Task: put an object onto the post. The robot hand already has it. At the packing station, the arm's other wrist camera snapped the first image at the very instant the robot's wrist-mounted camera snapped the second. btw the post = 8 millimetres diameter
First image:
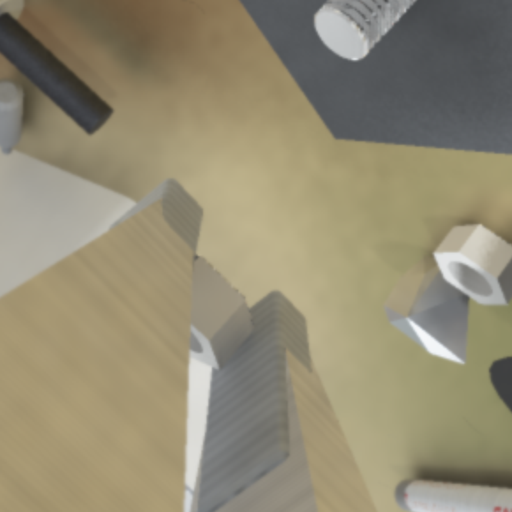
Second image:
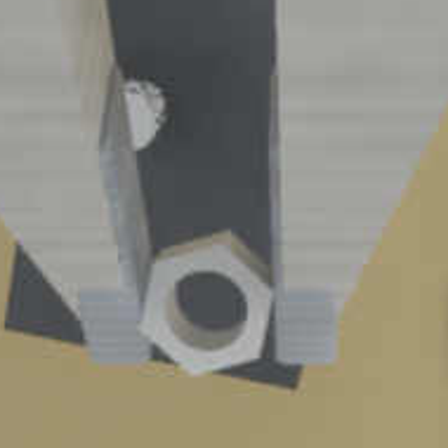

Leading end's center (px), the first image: (213, 287)
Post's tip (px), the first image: (338, 36)
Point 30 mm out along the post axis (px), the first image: (169, 215)
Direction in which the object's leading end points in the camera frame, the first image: [0.64, -0.63, 0.44]
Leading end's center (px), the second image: (214, 293)
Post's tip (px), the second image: (125, 122)
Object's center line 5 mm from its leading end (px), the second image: (208, 306)
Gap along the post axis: 28.9 mm
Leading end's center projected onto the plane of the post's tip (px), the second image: (230, 223)
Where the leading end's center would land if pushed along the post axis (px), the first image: (350, 131)
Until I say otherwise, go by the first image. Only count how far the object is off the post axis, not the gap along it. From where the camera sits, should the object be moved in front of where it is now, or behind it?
in front
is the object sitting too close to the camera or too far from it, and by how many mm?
too far from the camera, 16.6 mm
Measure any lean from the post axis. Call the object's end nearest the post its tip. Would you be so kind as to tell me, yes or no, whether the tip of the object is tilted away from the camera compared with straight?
Yes
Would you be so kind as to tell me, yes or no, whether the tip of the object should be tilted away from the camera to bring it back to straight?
No
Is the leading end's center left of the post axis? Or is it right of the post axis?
Right
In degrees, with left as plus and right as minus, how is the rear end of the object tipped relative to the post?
+1.9°
